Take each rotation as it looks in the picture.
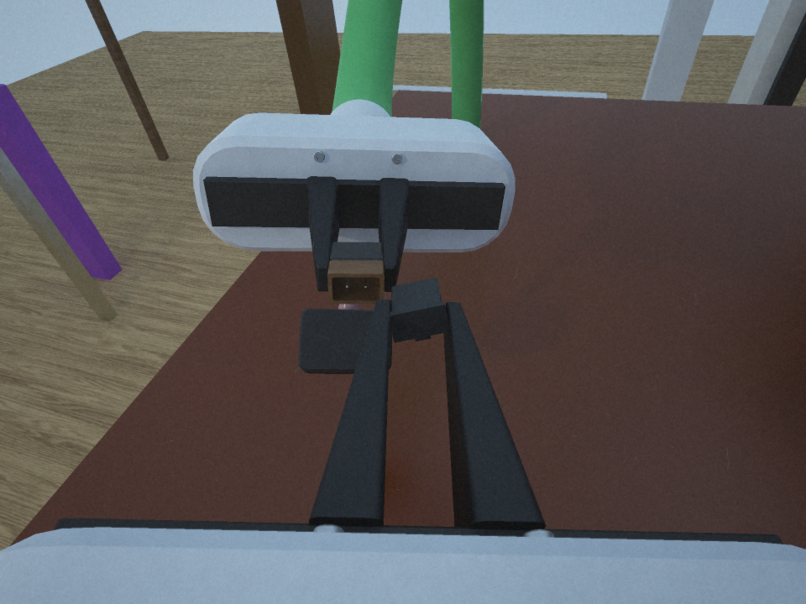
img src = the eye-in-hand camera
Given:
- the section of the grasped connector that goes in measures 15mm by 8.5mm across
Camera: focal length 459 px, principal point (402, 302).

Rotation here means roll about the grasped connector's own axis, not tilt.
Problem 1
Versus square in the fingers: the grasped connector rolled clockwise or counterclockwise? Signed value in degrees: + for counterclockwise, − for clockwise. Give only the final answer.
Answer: 16
